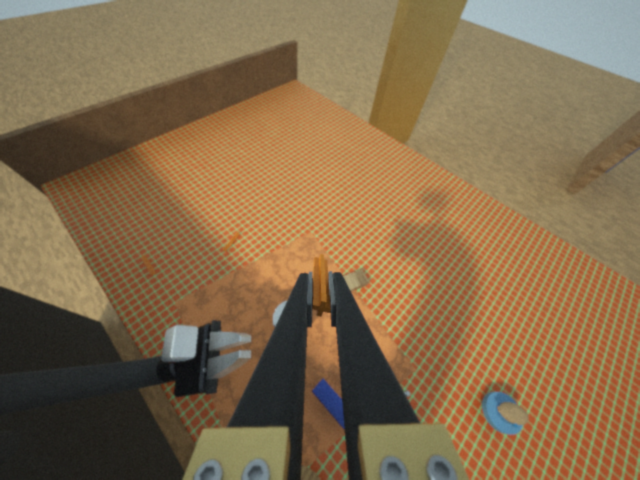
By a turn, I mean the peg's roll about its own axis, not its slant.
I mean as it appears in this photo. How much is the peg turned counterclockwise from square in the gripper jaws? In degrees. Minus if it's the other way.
-17.0
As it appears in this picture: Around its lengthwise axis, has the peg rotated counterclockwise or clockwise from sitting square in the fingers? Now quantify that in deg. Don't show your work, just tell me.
clockwise, 17.0°
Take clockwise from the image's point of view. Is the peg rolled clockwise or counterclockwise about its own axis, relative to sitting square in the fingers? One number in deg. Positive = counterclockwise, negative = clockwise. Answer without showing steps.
-17.0
